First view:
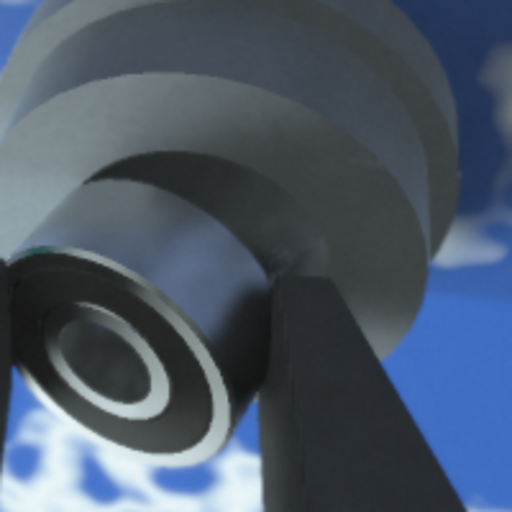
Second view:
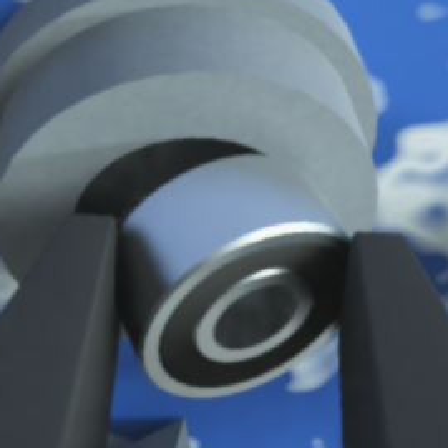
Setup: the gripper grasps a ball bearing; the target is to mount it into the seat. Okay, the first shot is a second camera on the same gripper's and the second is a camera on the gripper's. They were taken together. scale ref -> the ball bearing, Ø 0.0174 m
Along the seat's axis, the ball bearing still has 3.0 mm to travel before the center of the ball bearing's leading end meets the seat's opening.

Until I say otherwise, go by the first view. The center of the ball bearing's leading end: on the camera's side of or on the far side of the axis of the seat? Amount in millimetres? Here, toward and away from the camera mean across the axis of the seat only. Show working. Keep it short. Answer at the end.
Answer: The first view: leading end at x=158, y=288, seat at x=192, y=254
The second view: leading end at x=213, y=243, seat at x=186, y=222
Let g be the gap along the axis, d the offset away from the first view's camera, and s the offset to the right in the first view
s ≈ -1.6 mm
In the first view it looks 2.8 mm out along the axis: 0.72 g + 0.7 d + 0.01 s = 2.8
In the second view it looks 1.8 mm out along the axis: 0.74 g - 0.66 d - 0.14 s = 1.8
Solving: g = 3.0 mm, d = 1.0 mm
Answer: 1.0 mm to the far side

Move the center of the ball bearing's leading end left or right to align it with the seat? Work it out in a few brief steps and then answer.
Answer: Leading end at x=158, y=288, seat at x=192, y=254
Gap along the axis ≈ 3.0 mm
Pushed straight in, it lands at x=166, y=257
Its miss has a component of 24.2 px left
Scale that way ≈ 14.91 px/mm
Offset = 24.2 / 14.91 = 1.6 mm
Answer: right

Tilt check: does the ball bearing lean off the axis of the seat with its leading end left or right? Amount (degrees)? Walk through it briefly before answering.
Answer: Leading end at x=158, y=288
10 mm back along its center line: x=81, y=393
If it were straight, that would be at x=127, y=411
The difference has a component of 49.0 px left
At about 16.86 px/mm, that's 49.0 / 16.86 = 2.9 mm
Its back end leans asin(2.9 / 10) = 17° that way, so its leading end points right
Answer: 17 deg right

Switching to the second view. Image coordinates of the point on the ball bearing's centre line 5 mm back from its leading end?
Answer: x=242, y=293

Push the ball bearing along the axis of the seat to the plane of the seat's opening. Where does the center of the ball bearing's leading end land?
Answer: x=208, y=214
